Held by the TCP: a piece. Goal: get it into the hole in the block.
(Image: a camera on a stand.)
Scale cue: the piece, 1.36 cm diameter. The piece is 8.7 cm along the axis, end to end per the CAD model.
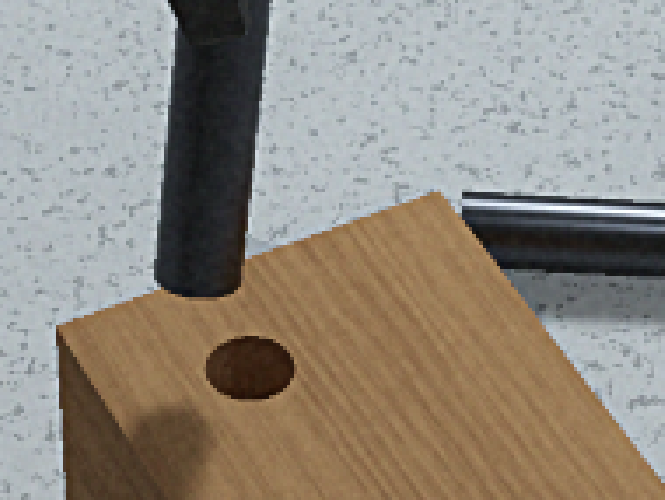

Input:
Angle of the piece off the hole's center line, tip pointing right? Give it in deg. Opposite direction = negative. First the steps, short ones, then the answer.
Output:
Tip at (197, 278)
30 mm back along its center line: (215, 98)
If it were straight, that would be at (196, 131)
The difference has a component of 19.4 px right
At about 6.83 px/mm, that's 19.4 / 6.83 = 2.8 mm
Its upper end leans asin(2.8 / 30) = 5° that way, so its tip points left
So: -5
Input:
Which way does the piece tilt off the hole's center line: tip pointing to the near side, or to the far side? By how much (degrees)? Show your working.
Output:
If it were straight, the piece would be seen about 45° from end-on
It's seen about 62° from end-on
Its upper end leans 62 - 45 = 17° to the far side, so its tip points to the near side
So: Near side, 17°
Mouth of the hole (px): (250, 368)
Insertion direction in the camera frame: [0.07, 0.62, 0.78]
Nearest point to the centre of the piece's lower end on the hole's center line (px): (250, 286)
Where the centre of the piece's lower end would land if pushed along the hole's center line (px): (198, 359)
